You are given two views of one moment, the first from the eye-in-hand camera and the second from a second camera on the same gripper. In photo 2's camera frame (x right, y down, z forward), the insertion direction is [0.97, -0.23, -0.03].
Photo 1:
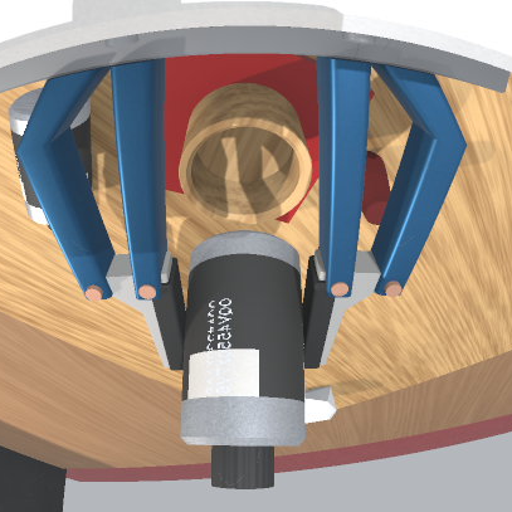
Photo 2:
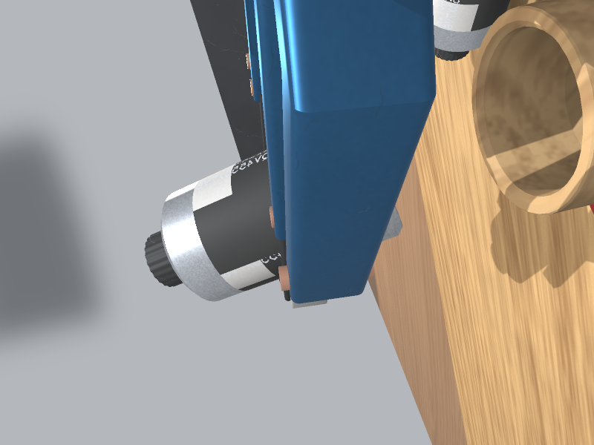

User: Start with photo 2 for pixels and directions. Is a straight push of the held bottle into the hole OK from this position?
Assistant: Not yet. Swing the held bottle's back end 9° toward the top of the picture and 12° toward the viewer, pivoting on its leading end. Shift the held bottle 5.2 mm toward the top of the picture and 6.6 mm toward the viewer. Then push it straight in.
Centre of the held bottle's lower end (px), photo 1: (245, 256)
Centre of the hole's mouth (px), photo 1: (245, 176)
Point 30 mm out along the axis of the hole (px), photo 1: (247, 226)
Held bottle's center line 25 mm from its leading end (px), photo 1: (244, 326)
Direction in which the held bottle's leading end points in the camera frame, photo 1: [0.01, -0.97, 0.26]
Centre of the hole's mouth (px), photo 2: (518, 117)
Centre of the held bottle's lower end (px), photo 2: (381, 171)
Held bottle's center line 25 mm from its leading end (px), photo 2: (300, 204)
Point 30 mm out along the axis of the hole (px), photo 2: (404, 145)
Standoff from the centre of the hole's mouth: 36.1 mm
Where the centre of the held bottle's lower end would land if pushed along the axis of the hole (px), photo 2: (508, 140)
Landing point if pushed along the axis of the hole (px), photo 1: (243, 193)
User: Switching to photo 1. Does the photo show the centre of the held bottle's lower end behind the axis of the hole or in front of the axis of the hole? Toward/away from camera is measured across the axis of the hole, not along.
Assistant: Behind
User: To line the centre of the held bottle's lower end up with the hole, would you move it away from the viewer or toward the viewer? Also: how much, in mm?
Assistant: Toward, 8.3 mm
